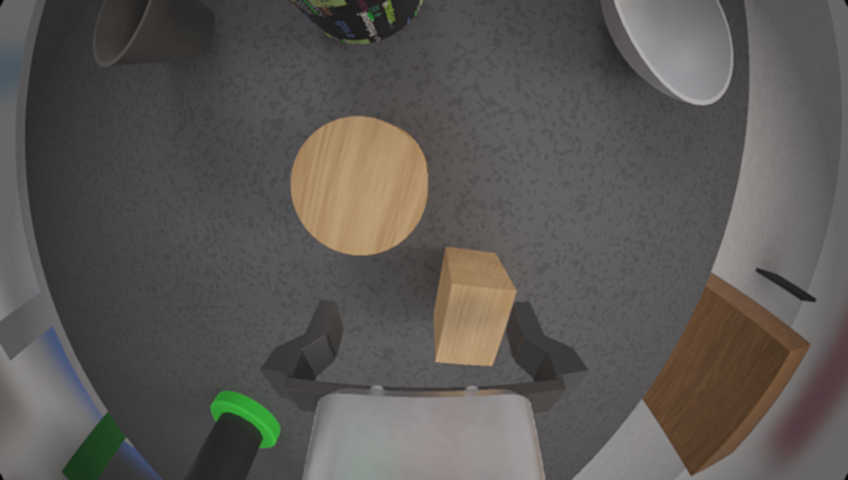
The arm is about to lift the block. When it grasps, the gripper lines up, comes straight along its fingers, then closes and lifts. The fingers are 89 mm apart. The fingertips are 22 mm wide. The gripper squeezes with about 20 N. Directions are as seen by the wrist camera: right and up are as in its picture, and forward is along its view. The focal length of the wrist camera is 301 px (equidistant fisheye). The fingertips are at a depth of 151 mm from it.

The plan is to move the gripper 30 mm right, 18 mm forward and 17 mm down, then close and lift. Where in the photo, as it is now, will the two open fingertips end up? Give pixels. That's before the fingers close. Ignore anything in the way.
(399, 336) and (545, 332)

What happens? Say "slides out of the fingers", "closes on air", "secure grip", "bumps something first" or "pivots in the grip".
secure grip

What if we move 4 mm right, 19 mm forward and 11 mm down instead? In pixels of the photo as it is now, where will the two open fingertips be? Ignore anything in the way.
(355, 326) and (506, 326)

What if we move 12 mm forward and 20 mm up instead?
(345, 274) and (504, 275)

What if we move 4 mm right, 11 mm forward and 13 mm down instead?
(352, 334) and (509, 334)

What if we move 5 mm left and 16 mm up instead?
(329, 285) and (501, 287)
